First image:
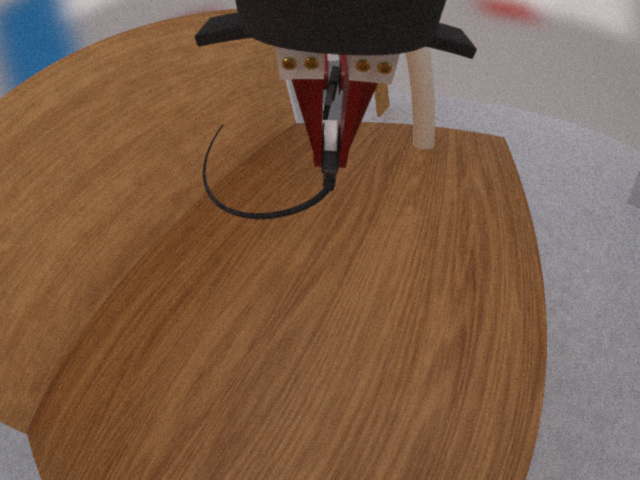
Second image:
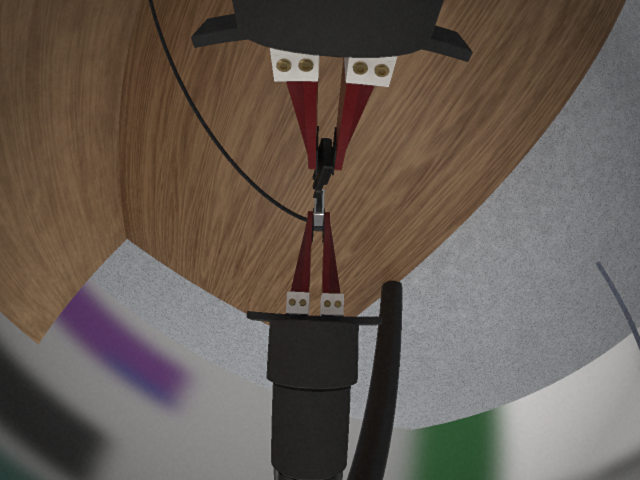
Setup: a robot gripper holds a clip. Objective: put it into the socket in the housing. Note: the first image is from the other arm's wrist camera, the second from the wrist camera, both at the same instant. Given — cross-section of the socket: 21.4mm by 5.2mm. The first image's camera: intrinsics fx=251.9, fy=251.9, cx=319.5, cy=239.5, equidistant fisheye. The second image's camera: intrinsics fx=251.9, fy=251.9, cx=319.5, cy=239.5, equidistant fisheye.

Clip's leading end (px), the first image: (325, 112)
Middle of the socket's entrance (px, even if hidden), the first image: (330, 130)
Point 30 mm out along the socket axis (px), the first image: (330, 101)
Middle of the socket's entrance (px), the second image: (319, 201)
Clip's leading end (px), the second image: (315, 187)
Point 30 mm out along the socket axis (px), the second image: (320, 182)
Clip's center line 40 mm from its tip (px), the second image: (325, 157)
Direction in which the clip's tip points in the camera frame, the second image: [-0.18, 0.31, 0.93]
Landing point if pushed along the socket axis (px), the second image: (315, 199)
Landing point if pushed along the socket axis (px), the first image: (325, 132)
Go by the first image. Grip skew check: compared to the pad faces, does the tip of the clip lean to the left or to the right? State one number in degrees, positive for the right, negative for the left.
-9
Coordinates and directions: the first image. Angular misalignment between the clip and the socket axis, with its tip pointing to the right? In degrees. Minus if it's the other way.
-9
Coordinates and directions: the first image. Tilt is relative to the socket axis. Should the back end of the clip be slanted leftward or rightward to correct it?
It should be slanted leftward.
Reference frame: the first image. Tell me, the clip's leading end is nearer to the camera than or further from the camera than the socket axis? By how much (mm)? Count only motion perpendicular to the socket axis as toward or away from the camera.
Further, 1.8 mm
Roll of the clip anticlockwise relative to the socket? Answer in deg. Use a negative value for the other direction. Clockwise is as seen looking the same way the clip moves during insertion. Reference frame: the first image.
+5
